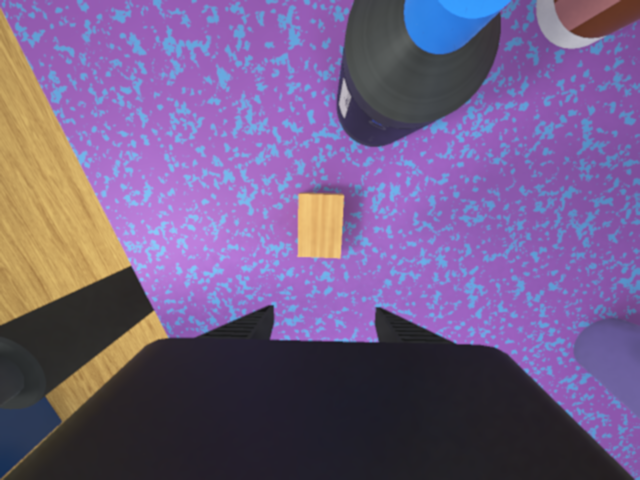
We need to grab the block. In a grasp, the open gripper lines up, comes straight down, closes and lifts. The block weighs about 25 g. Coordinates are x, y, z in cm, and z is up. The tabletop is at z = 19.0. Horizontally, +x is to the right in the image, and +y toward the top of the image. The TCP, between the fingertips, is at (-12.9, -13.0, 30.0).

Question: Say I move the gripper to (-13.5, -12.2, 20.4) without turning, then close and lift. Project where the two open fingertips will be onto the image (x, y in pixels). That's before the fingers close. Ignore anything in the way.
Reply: (289, 249) and (349, 250)

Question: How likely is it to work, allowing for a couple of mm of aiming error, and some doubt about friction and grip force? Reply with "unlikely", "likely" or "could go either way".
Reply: likely
